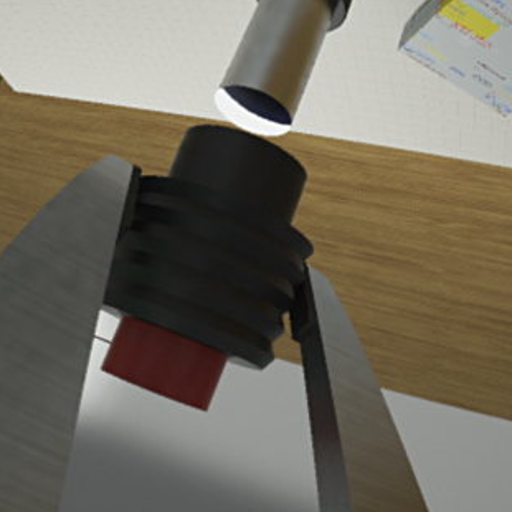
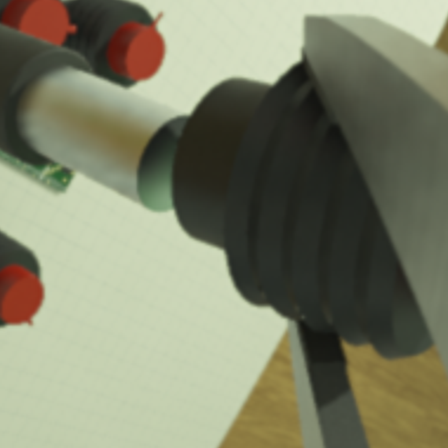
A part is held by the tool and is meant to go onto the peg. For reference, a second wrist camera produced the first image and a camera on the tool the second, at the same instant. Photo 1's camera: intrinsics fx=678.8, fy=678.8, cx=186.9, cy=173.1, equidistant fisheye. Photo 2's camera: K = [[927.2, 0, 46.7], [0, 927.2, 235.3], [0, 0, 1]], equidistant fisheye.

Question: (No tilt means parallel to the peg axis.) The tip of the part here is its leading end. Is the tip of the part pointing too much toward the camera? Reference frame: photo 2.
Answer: Yes

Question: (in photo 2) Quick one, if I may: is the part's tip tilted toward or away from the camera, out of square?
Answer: Toward

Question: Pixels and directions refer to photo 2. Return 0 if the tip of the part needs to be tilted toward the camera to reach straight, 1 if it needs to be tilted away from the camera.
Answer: 1

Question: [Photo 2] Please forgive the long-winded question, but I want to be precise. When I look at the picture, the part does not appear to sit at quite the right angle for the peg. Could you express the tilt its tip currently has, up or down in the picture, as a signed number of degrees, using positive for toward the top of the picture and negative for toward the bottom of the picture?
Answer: -6°

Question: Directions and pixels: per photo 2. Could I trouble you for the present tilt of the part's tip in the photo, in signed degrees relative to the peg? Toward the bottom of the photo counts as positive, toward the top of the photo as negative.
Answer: +6°

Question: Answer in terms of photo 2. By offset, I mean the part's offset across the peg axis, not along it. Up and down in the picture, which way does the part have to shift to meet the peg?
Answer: Down

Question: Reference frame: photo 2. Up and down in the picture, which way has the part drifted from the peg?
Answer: Up

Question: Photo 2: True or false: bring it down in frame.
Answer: True
